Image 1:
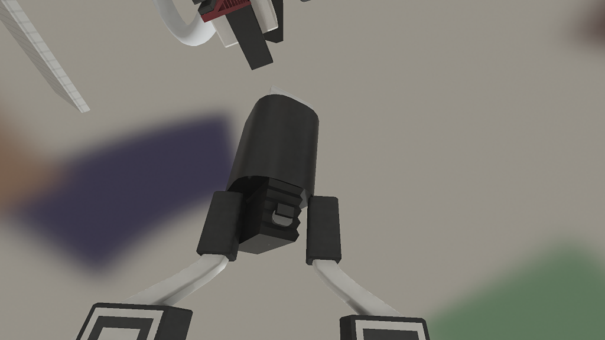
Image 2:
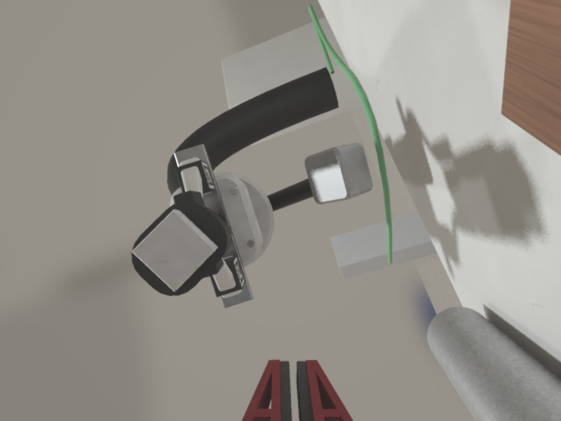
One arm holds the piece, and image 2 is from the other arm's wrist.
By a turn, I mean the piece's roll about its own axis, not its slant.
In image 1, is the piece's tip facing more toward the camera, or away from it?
away

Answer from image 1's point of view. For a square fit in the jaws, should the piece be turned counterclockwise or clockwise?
counterclockwise

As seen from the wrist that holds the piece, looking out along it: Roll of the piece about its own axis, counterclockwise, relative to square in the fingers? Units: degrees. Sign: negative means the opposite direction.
-28

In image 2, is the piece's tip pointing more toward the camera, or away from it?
toward

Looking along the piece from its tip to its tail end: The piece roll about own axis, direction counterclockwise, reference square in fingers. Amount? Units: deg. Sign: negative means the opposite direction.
28
